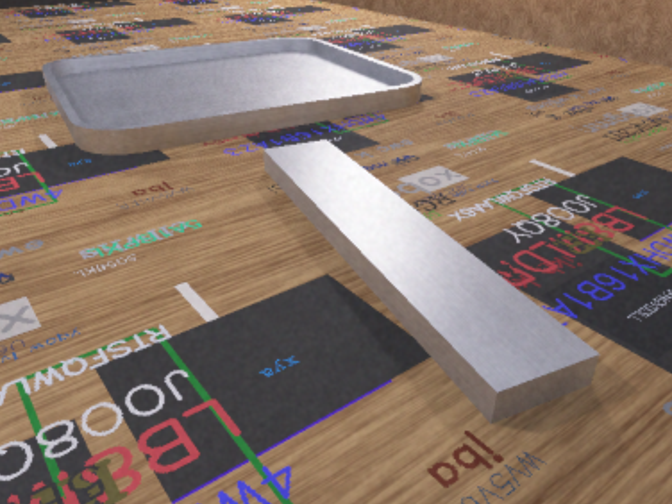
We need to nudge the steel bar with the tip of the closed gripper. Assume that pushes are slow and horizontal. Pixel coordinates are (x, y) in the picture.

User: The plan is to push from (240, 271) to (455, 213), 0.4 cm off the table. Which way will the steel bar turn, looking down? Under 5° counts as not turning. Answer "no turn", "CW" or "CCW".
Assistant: CW
